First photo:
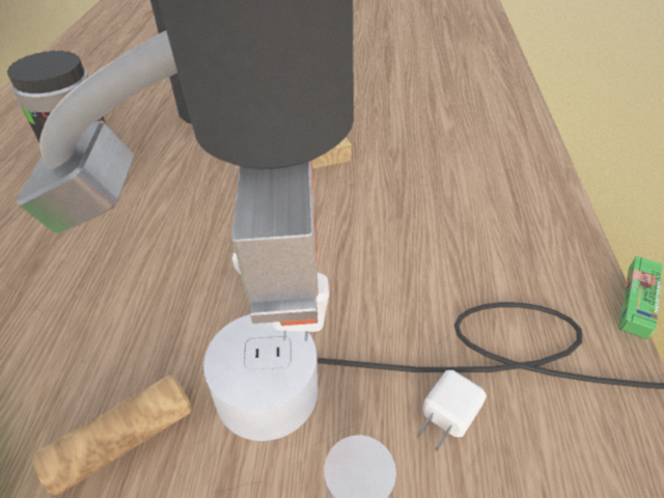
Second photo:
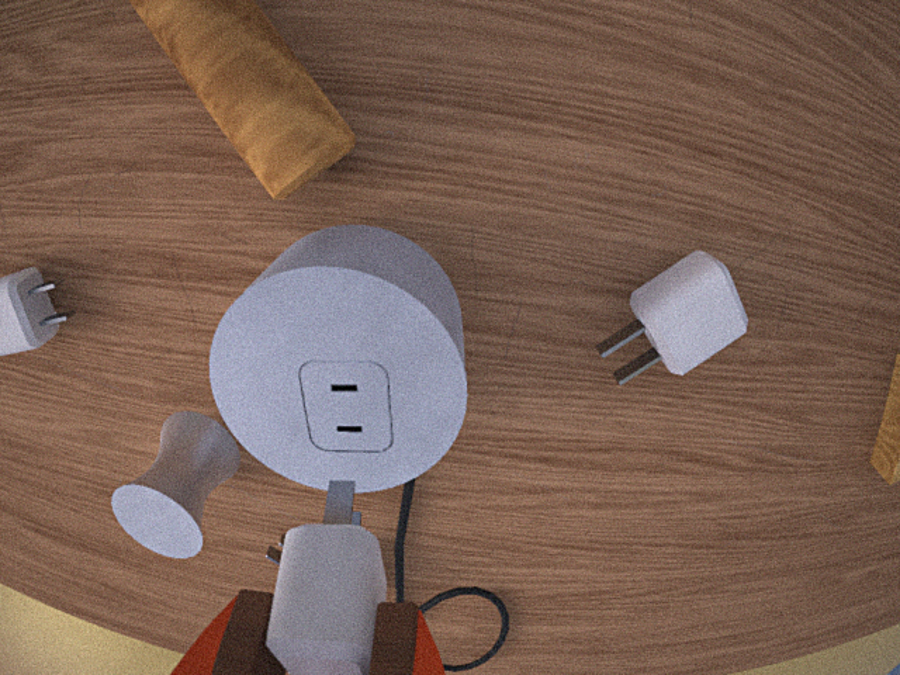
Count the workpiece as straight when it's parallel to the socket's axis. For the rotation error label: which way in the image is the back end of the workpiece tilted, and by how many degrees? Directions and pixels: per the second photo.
Right, 4.2°

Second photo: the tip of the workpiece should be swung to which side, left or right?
right

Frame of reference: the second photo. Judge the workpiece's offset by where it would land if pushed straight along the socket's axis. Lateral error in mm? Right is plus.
5.3 mm

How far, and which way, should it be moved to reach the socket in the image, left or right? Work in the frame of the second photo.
5.3 mm left

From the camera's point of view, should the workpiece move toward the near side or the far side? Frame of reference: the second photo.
Toward the near side.

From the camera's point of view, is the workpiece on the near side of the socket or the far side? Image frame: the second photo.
The far side.

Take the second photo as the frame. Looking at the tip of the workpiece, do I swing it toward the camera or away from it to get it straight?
Away

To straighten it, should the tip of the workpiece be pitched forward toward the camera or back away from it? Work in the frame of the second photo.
The tip should be pitched back away from the camera.

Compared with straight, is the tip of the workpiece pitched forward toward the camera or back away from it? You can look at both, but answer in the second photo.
The tip is pitched forward toward the camera.
